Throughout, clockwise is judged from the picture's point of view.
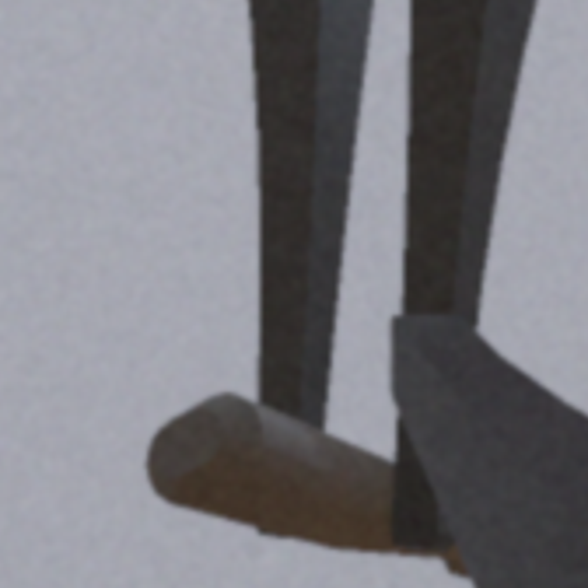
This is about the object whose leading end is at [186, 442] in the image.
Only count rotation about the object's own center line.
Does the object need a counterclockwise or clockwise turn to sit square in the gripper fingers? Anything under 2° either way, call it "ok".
clockwise
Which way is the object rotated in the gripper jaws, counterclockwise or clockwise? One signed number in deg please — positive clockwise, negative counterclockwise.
-30
